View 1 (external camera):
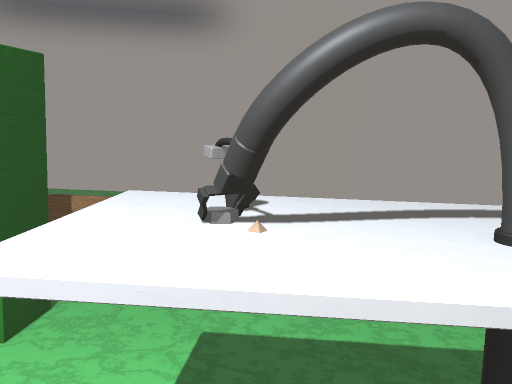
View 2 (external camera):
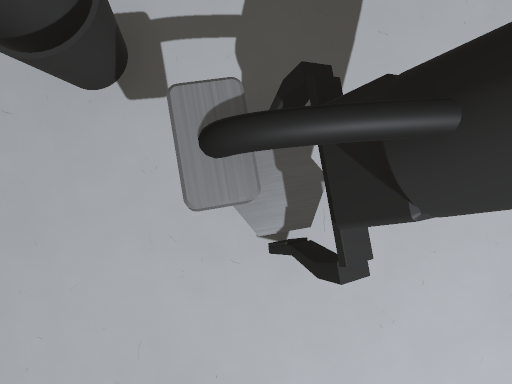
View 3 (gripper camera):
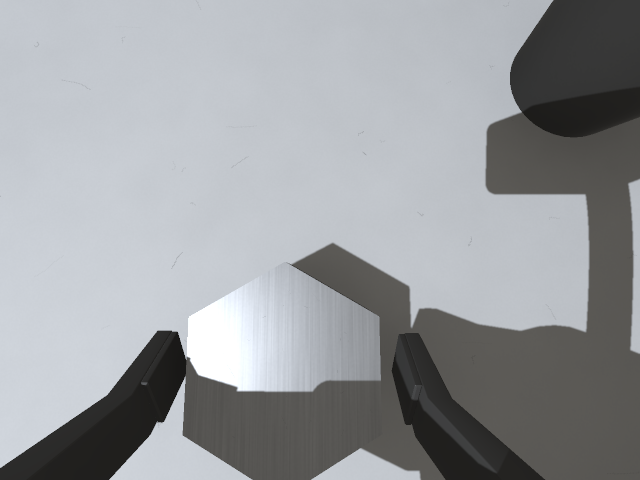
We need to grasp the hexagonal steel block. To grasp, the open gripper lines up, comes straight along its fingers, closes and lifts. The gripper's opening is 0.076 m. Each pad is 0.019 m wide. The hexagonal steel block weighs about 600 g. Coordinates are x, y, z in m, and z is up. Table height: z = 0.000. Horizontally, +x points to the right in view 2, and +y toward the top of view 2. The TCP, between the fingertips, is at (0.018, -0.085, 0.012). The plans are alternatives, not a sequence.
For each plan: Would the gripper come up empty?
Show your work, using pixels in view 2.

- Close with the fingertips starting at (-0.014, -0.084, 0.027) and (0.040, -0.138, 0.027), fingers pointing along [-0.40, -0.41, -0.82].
Open fingertips: (223, 185) and (304, 265)
Their height above the table: 0.027 m
Way in: a finger hits the hexagonal steel block at (232, 176).
Answer: Yes

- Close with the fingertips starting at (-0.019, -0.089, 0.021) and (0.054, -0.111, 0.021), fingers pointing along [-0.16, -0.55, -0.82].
Open fingertips: (216, 193) and (322, 225)
Their height above the table: 0.021 m
Way in: clear.
The fingers overlap it by 0.009 m from their tips.
Width at the pads: 0.062 m
Once gripped, the pads press on it head-on.
Weight: about 600 g
Center of mass: (275, 188)
The pads can hold that.
Answer: No

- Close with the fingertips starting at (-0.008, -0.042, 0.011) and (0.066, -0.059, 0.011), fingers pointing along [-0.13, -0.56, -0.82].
Open fingertips: (232, 128) and (336, 151)
Their height above the table: 0.011 m
Way in: clear.
The fingers overlap it by 0.010 m from their tips.
They meet a corner or a slope.
That's too steep for friction to hold.
Answer: Yes

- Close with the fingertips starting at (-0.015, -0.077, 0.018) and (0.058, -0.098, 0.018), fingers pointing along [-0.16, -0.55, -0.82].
Open fingertips: (223, 175) and (328, 206)
Their height above the table: 0.018 m
Way in: clear.
The fingers overlap it by 0.013 m from their tips.
Width at the pads: 0.063 m
Once gripped, the pads press on it about 5° from head-on.
Weight: about 600 g
Center of mass: (275, 188)
The pads can hold that.
Answer: No

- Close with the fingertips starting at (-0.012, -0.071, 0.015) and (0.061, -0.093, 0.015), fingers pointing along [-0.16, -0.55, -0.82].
Open fingertips: (228, 168) and (331, 198)
Their height above the table: 0.015 m
Way in: clear.
The fingers overlap it by 0.017 m from their tips.
Width at the pads: 0.063 m
Once gripped, the pads press on it head-on.
Weight: about 600 g
Center of mass: (275, 188)
The pads can hold that.
Answer: No

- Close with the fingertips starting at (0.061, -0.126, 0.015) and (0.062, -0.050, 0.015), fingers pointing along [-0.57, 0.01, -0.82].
Open fingertips: (332, 246) and (332, 139)
Their height above the table: 0.015 m
Way in: clear.
The fingers overlap it by 0.004 m from their tips.
They only catch its edge, so the first finger pushes it aside.
Answer: Yes

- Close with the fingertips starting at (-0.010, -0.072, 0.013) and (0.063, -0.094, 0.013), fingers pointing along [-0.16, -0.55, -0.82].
Open fingertips: (229, 170) and (333, 200)
Their height above the table: 0.013 m
Way in: clear.
The fingers overlap it by 0.019 m from their tips.
Width at the pads: 0.062 m
Once gripped, the pads press on it head-on.
Weight: about 600 g
Center of mass: (275, 188)
The pads can hold that.
Answer: No

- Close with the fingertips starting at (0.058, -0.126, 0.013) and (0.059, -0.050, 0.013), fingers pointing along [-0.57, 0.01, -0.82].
Open fingertips: (326, 246) and (326, 139)
Their height above the table: 0.013 m
Way in: clear.
The fingers overlap it by 0.007 m from their tips.
They meet a corner or a slope.
That's too steep for friction to hold.
Answer: Yes
